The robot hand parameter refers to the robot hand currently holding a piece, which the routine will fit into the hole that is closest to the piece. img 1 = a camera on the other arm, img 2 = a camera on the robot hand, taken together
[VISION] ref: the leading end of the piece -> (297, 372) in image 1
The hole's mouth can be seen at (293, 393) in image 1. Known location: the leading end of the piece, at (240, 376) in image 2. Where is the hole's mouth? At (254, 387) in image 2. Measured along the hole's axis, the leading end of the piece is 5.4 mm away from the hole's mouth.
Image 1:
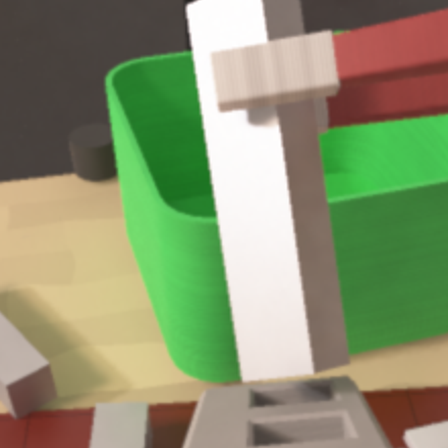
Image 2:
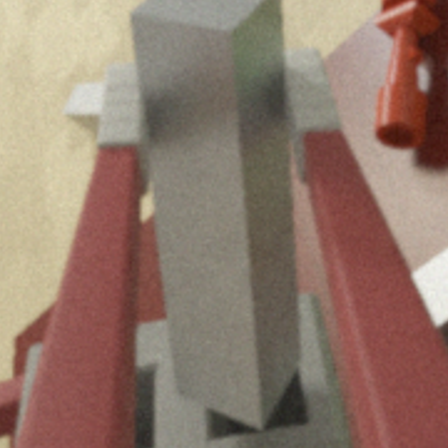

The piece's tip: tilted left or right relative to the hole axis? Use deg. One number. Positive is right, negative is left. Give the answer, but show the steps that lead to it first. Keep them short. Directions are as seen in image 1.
Tip at (297, 372)
50 mm back along its center line: (267, 163)
If it were straight, that would be at (278, 157)
The difference has a component of 11.7 px left
At about 4.31 px/mm, that's 11.7 / 4.31 = 2.7 mm
Its tail end leans asin(2.7 / 50) = 3° that way, so its tip points right
Answer: 3

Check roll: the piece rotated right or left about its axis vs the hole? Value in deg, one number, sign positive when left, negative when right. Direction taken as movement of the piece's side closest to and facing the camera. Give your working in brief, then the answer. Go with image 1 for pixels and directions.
Across its tip, its midline runs from (263, 376) to (332, 368)
Matched to the hole, that would run from (257, 378) to (336, 367)
So it's rolled about 31° left
Answer: 31

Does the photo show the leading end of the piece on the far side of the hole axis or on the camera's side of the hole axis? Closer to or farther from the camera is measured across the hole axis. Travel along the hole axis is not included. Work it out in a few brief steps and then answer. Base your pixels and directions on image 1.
Image 1: tip at (297, 372), hole at (293, 393)
Image 2: tip at (240, 376), hole at (254, 387)
Let g be the gap along the axis, d the offset away from image 1's camera, and s the offset to the right in image 1
s ≈ 1.4 mm
In image 1 it looks 4.8 mm out along the axis: 0.97 g + 0.23 d = 4.8
In image 2 it looks -2.3 mm across the axis (right is positive): 0.98 d - 0.18 s = -2.3
Solving: g = 5.4 mm, d = -2.1 mm
Answer: camera's side

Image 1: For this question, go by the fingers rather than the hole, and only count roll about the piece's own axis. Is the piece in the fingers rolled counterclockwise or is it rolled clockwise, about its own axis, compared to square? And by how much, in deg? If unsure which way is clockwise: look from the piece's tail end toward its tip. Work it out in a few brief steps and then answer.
Across its tip, its midline runs from (263, 376) to (332, 368)
Square in the fingers, that would run from (257, 378) to (336, 367)
So it's rolled about 31° clockwise
Answer: clockwise, 31 degrees

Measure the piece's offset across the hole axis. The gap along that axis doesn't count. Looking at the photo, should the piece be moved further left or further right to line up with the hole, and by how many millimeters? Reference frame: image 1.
Further left, 1.4 mm

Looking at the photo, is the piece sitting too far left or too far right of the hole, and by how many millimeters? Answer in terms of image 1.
Too far right, 1.4 mm

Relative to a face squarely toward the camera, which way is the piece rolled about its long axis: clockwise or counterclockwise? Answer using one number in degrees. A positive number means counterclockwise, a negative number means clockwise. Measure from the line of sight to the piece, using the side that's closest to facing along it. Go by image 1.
-30

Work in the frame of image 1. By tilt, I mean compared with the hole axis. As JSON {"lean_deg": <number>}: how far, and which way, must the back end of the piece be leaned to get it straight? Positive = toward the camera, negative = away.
{"lean_deg": 8}
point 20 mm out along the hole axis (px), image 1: (286, 312)
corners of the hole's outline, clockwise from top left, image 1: (253, 388), (329, 381), (337, 398), (253, 406)
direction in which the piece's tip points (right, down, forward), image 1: [0.15, 0.99, 0.07]
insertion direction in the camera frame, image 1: [0.10, 0.97, 0.22]
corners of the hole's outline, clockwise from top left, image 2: (207, 357), (294, 341), (307, 420), (211, 437)
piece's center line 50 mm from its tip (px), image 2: (222, 177)
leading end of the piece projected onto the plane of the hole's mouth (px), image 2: (245, 394)
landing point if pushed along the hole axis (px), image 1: (299, 394)

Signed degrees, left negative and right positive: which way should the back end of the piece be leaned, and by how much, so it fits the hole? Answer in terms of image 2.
-9°

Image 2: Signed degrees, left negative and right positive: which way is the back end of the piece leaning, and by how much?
+9°
